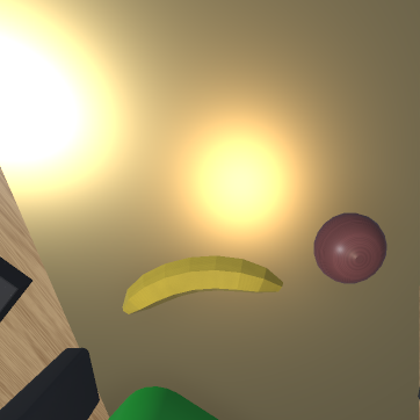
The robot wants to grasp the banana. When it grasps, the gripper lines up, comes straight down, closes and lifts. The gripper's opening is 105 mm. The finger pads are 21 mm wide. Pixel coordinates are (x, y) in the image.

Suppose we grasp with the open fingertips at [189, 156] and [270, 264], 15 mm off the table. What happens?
A finger hits the banana on the way in.
